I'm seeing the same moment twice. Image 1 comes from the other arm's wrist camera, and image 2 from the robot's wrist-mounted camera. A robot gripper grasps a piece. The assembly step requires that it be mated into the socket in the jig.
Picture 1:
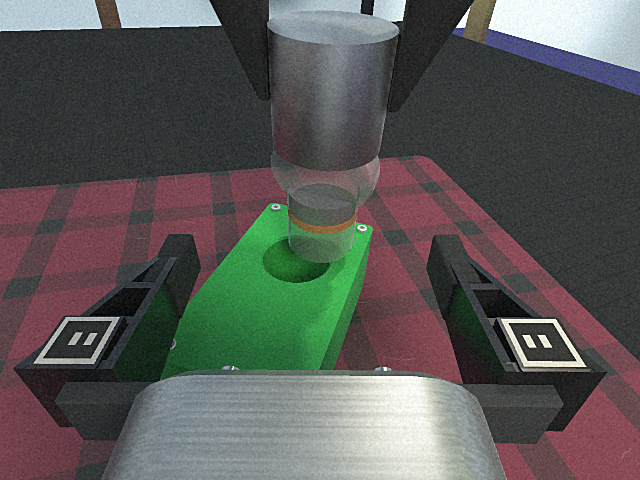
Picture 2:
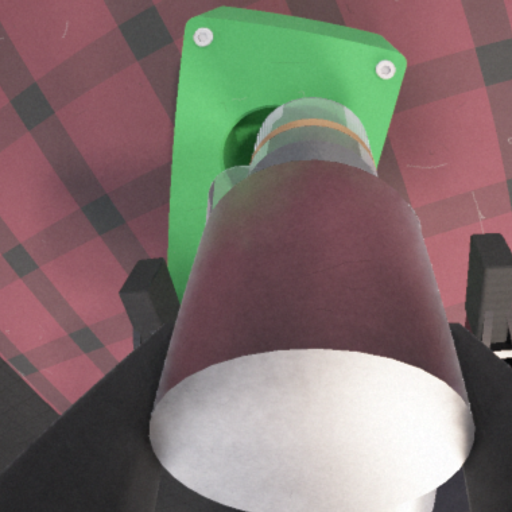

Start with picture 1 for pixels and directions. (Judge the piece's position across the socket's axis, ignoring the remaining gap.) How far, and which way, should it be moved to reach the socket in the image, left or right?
11 mm left

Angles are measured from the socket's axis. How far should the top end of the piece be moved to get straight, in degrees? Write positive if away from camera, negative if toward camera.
+3.3°

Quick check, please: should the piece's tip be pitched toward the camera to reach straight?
Yes

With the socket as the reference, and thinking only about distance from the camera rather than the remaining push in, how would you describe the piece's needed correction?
Closer to the camera

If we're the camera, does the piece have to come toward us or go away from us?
toward us
